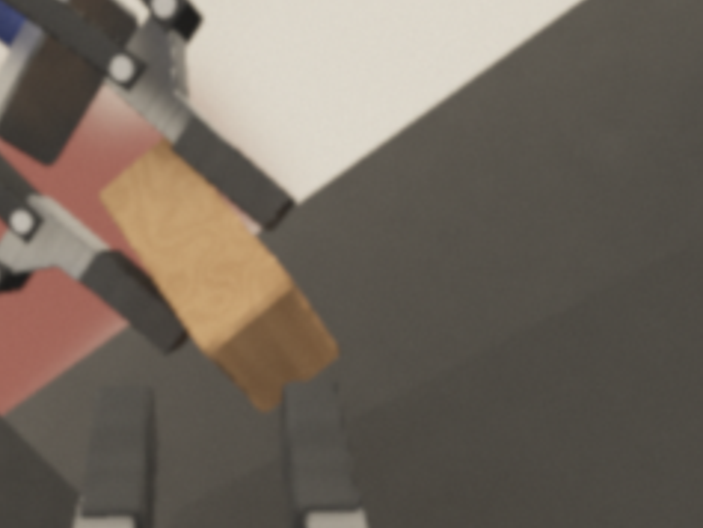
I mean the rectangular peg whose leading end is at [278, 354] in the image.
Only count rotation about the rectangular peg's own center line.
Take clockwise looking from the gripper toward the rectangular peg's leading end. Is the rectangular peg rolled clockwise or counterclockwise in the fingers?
counterclockwise

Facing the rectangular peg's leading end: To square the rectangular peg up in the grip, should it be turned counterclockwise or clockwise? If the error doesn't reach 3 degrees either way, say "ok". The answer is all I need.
counterclockwise

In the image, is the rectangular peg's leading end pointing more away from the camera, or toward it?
toward

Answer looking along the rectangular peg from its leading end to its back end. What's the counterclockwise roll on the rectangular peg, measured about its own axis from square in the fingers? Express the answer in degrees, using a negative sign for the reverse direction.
-15

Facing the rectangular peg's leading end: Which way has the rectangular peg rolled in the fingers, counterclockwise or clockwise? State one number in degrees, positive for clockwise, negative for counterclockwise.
15
